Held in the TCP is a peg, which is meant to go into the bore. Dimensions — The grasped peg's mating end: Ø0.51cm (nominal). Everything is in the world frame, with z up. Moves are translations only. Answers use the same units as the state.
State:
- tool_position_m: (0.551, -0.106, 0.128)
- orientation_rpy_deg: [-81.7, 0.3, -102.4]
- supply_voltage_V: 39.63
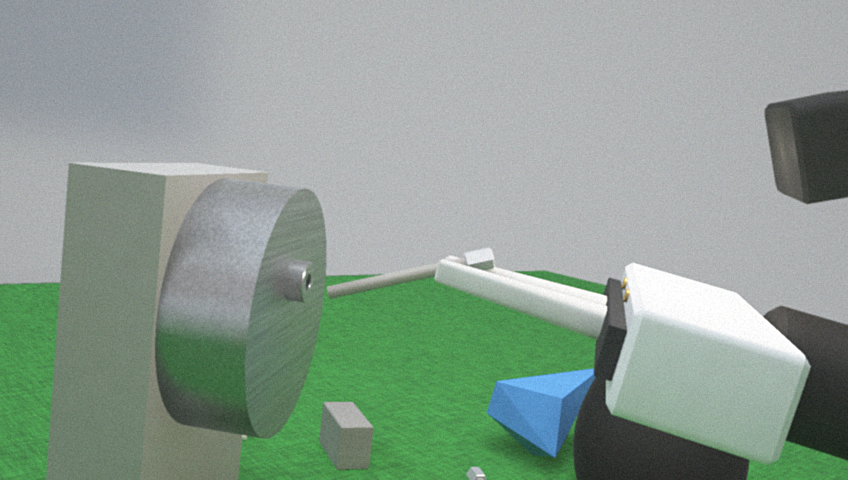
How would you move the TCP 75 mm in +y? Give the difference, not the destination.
(0.000, 0.075, 0.000)
